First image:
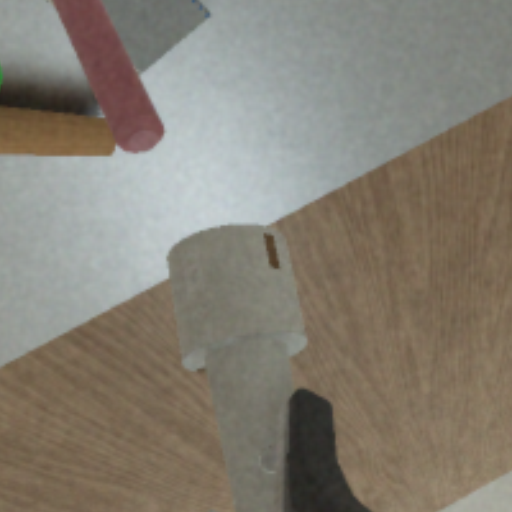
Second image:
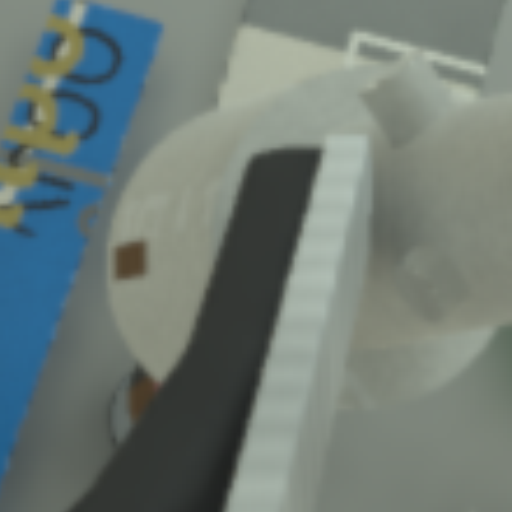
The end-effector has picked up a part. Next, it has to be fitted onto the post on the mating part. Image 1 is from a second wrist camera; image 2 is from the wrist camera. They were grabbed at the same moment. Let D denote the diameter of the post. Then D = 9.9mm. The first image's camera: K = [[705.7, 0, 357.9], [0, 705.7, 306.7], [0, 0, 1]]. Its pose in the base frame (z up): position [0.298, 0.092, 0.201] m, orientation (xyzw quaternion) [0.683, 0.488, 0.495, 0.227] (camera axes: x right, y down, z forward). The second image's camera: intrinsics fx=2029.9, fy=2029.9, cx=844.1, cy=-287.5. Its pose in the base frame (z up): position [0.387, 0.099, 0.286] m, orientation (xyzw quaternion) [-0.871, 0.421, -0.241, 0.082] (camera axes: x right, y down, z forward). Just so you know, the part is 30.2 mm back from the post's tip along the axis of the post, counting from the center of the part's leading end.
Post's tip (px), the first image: [143, 141]
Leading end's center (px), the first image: [227, 250]
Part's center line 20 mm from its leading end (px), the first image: [246, 354]
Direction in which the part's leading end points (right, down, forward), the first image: [-0.22, -0.93, 0.30]
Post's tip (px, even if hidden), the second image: [259, 346]
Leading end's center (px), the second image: [256, 255]
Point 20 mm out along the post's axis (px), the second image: [285, 326]
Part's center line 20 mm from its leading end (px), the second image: [375, 232]
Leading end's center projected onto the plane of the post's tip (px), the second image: [221, 294]
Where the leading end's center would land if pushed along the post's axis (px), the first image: [170, 136]
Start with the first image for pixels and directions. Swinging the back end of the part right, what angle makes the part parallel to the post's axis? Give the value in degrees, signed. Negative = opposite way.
15
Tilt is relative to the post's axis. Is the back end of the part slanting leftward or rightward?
It slants leftward.
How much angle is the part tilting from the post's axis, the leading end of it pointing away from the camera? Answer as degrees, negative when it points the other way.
-8
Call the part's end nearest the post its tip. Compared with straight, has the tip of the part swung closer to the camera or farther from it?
closer
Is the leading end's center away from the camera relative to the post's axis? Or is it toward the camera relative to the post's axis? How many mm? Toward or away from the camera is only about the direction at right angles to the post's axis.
1.5 mm away
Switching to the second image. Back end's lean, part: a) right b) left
a
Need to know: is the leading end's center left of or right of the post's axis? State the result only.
Left
